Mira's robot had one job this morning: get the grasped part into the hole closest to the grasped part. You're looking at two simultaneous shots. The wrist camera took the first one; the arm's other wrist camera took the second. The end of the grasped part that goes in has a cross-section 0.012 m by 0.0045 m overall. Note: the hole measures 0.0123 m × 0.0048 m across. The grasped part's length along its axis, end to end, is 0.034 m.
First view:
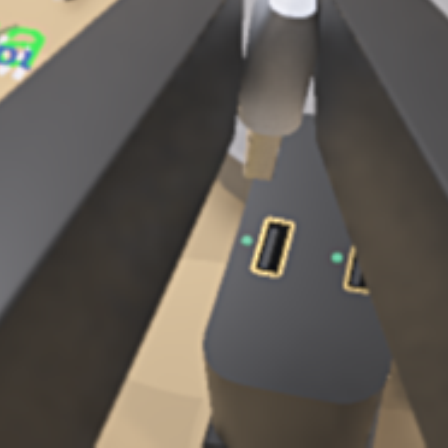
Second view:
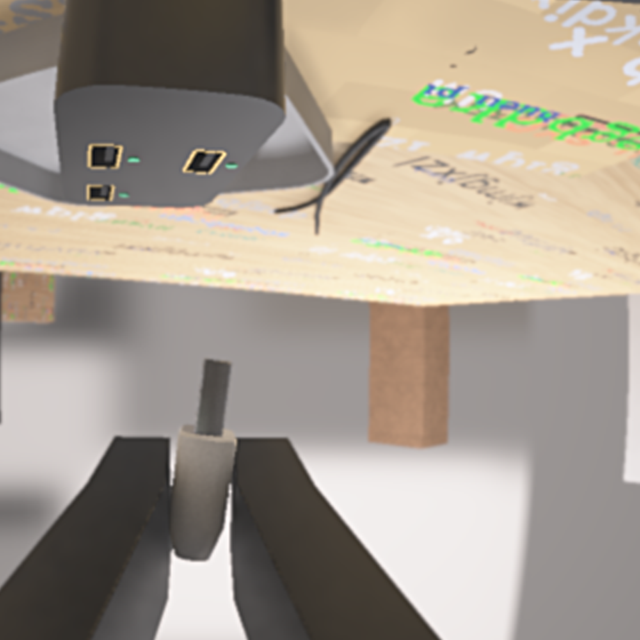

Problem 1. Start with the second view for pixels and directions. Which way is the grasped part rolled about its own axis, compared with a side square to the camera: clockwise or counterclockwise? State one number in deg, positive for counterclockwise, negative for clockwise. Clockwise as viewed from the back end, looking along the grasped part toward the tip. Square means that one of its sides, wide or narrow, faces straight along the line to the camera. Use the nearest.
-1
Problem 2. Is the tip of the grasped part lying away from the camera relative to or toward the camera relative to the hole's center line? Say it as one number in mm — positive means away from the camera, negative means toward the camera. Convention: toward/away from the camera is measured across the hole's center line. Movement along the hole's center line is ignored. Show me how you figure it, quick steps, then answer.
The second view: tip at [217, 359], hole at [203, 162]
The first view: tip at [259, 150], hole at [273, 246]
Let g be the gap along the axis, d the offset away from the second view's camera, and s the offset to the right in the second view
s ≈ 2.7 mm
In the second view it looks 32.4 mm out along the axis: 0.95 g + 0.31 d = 32.4
In the first view it looks 15.5 mm out along the axis: 0.54 g + 0.84 d = 15.5
Solving: g = 35.5 mm, d = -4.4 mm
So: -4.4
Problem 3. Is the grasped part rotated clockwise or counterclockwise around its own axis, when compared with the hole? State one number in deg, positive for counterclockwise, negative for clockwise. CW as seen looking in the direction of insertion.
11
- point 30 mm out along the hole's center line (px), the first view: [276, 151]
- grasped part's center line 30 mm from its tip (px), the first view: [288, 12]
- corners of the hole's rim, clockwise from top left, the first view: [268, 219], [292, 224], [278, 275], [253, 269]
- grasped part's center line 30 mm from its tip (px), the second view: [194, 532]
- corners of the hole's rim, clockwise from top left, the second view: [196, 150], [224, 152], [209, 172], [184, 171]
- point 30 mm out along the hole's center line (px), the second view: [201, 328]
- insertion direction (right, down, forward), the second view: [0.01, -1.00, 0.02]
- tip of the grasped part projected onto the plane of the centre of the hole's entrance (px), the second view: [218, 155]
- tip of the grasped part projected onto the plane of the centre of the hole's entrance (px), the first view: [258, 264]
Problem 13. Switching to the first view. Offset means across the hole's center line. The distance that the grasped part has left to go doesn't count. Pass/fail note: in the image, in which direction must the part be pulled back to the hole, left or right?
Right
